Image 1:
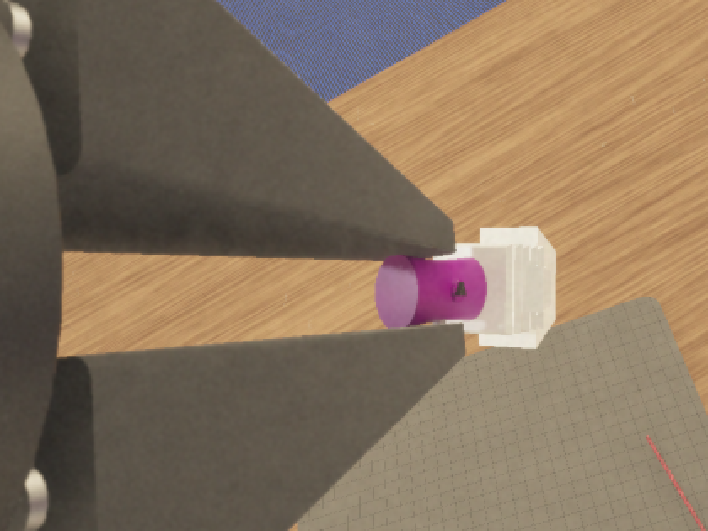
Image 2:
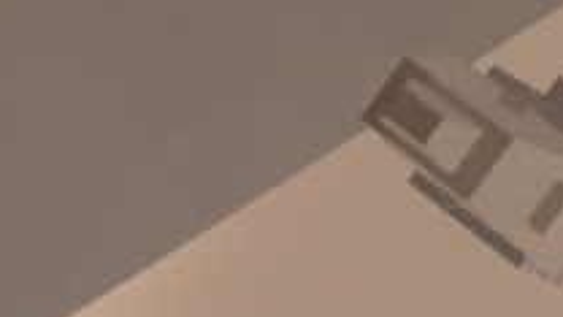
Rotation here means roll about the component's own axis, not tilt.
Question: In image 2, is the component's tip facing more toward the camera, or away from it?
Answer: Toward
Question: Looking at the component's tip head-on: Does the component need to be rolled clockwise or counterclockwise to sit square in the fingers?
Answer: Clockwise
